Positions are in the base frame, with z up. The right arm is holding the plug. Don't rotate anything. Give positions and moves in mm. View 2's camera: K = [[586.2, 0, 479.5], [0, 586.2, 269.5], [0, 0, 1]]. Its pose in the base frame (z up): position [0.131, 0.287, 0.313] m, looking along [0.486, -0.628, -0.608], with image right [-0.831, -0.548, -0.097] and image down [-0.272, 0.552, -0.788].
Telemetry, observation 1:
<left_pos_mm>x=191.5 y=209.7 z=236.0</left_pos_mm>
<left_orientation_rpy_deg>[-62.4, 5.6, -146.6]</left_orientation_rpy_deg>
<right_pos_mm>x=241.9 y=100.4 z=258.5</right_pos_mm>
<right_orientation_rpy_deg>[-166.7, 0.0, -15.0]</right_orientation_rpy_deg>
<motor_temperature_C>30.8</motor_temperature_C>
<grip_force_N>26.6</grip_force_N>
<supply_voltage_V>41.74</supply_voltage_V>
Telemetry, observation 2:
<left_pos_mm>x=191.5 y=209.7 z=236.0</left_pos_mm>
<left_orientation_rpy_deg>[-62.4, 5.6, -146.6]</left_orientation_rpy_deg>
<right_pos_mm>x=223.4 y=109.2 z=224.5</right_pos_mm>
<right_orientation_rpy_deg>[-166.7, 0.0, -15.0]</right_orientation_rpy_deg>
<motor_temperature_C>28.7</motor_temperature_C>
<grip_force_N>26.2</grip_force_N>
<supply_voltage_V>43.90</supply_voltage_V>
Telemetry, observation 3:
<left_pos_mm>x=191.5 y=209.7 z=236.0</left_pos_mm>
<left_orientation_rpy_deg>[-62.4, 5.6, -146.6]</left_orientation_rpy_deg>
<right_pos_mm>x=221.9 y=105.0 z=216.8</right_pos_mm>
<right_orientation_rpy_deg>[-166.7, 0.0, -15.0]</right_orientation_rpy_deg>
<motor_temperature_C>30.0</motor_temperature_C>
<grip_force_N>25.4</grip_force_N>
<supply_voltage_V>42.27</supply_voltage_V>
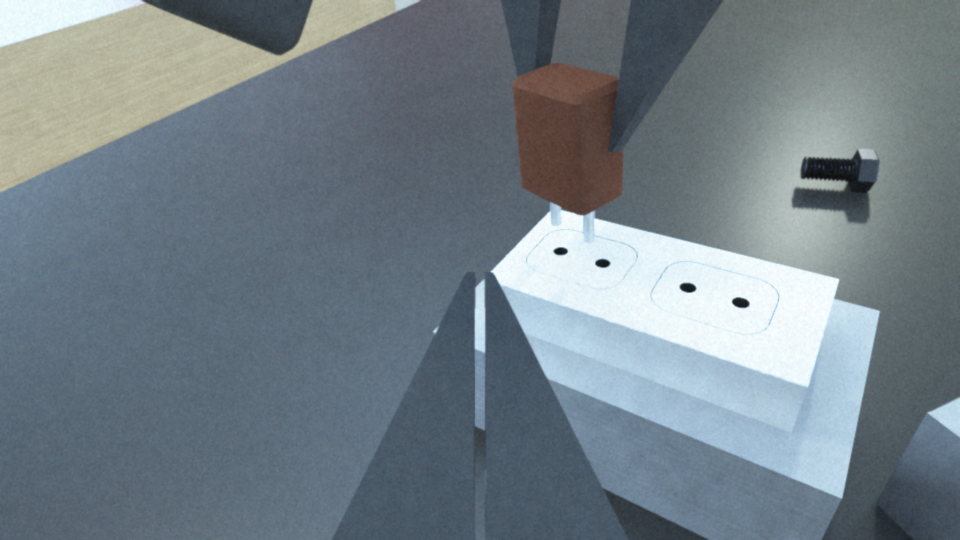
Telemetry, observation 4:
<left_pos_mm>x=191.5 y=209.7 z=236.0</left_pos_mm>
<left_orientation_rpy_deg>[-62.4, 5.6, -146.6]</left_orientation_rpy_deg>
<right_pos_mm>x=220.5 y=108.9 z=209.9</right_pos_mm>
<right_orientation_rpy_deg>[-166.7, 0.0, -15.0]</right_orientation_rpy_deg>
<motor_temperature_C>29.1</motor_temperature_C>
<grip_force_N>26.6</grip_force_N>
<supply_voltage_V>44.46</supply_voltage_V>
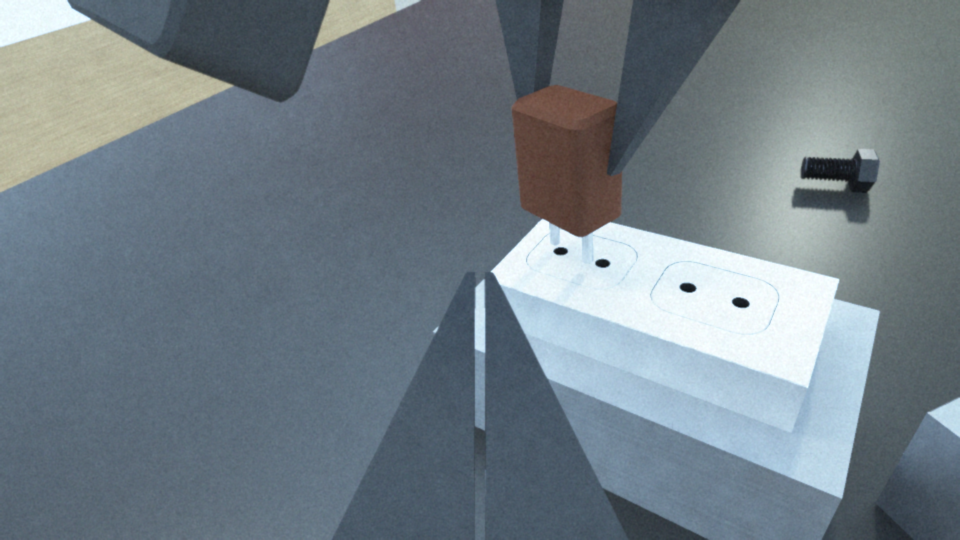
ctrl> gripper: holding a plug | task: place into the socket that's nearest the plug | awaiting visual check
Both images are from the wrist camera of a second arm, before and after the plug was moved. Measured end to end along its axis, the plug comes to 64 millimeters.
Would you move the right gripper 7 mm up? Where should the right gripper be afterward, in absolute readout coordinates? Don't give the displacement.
x=220.5 y=108.9 z=216.9

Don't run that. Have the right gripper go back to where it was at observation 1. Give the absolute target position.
x=241.9 y=100.4 z=258.5

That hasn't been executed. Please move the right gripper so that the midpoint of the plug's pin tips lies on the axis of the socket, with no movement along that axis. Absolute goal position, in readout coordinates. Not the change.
x=216.7 y=107.1 z=209.9
